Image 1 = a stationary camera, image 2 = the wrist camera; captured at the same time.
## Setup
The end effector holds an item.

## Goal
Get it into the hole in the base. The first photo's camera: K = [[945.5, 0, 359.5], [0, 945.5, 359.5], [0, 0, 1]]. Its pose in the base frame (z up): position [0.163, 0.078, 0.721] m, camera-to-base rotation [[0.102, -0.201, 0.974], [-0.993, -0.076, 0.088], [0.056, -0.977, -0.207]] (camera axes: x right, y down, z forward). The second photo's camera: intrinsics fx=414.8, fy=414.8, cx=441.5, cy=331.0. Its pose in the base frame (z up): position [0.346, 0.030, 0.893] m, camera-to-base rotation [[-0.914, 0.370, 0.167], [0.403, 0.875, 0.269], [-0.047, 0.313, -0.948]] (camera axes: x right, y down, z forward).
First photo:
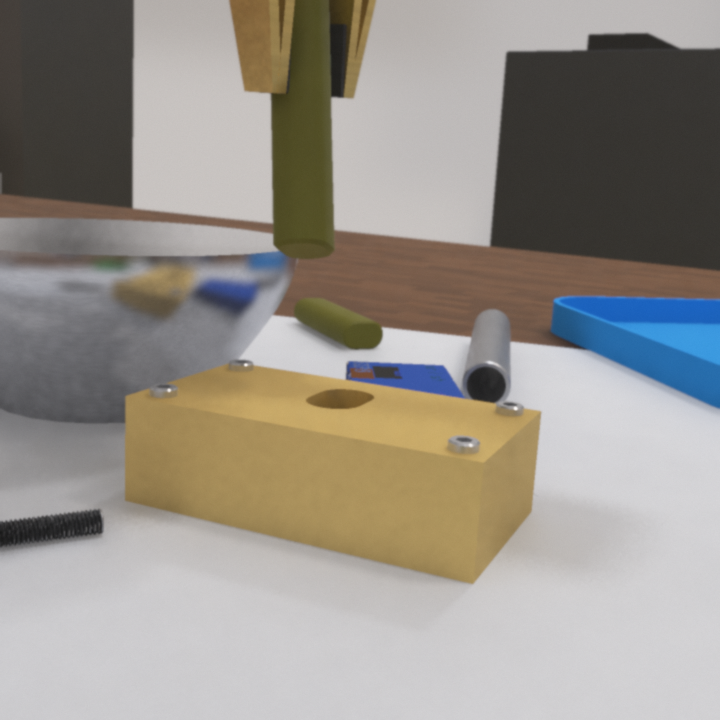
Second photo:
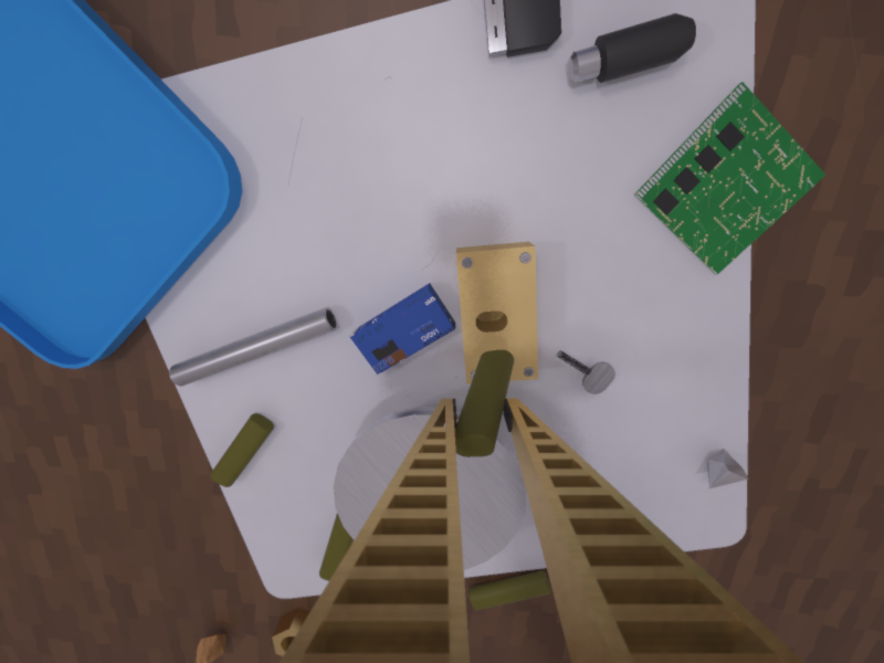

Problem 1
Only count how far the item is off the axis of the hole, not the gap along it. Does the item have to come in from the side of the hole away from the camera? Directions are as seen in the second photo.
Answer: Yes
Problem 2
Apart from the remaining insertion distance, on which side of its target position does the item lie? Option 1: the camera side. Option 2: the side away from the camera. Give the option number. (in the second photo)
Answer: 2
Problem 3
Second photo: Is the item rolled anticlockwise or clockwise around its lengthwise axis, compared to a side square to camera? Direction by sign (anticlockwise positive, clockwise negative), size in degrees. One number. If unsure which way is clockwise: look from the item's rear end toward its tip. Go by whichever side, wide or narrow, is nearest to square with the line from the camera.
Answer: 29
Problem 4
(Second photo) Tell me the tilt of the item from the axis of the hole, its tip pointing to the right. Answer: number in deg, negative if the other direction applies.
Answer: 16
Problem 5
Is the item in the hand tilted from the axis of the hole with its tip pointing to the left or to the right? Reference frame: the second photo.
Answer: Right
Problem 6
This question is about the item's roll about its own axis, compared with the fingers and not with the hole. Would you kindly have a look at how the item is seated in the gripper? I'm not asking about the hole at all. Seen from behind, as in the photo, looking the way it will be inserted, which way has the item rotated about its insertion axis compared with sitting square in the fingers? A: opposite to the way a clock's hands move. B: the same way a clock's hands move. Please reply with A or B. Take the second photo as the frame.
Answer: A
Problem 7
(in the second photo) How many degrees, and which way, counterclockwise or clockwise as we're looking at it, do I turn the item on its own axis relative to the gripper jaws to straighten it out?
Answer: 20 degrees clockwise
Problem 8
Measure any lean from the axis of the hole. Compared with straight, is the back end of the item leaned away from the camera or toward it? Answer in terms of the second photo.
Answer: Away from the camera
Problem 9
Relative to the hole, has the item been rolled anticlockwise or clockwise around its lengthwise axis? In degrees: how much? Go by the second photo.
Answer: Anticlockwise, 12°
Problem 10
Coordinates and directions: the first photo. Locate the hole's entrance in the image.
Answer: [340, 398]
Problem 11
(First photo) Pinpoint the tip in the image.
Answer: [304, 251]
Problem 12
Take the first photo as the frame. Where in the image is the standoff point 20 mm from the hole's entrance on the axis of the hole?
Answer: [345, 305]
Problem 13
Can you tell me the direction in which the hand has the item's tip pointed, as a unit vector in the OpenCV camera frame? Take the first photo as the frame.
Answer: [0.03, 0.99, -0.10]
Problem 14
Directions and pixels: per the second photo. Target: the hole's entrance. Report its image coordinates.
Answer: [491, 321]
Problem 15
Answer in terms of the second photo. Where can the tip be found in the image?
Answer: [497, 359]
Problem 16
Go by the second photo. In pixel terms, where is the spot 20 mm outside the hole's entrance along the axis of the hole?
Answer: [494, 333]
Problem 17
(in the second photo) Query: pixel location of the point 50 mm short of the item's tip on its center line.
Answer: [476, 429]
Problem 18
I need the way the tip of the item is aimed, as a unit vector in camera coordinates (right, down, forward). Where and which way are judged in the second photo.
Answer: [0.27, -0.50, 0.82]
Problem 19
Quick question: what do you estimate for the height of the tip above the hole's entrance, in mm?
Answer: 30.5 mm
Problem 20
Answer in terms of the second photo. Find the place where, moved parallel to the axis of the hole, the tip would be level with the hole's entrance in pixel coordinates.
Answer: [492, 338]
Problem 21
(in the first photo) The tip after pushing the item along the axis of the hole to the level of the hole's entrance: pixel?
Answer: [298, 391]
